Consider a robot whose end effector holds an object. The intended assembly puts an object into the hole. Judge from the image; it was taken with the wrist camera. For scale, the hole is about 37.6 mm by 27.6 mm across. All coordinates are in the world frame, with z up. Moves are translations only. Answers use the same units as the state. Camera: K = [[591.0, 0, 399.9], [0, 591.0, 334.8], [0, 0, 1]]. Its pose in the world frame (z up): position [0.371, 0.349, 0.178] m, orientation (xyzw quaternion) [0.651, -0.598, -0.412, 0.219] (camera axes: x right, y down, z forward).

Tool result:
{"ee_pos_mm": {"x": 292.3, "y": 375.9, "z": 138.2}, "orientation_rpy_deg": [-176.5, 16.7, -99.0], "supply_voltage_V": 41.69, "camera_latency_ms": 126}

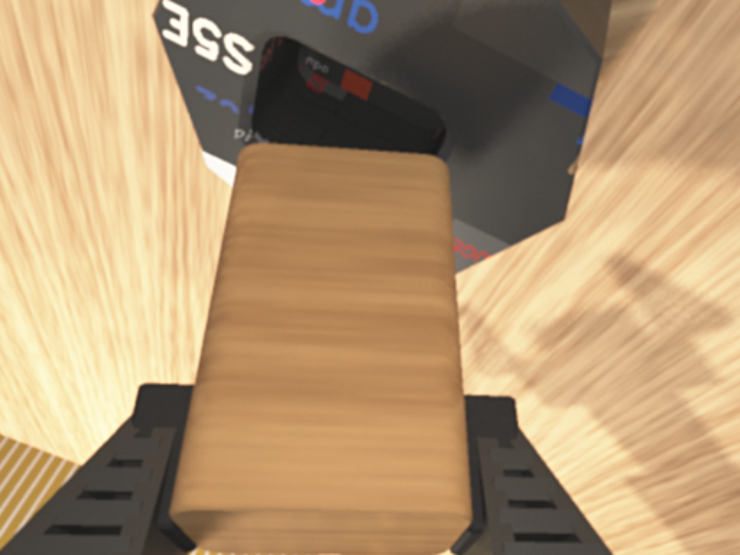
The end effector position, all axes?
{"x": 292.3, "y": 375.9, "z": 138.2}
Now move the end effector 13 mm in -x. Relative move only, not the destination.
{"x": -13.0, "y": 0.0, "z": 0.0}
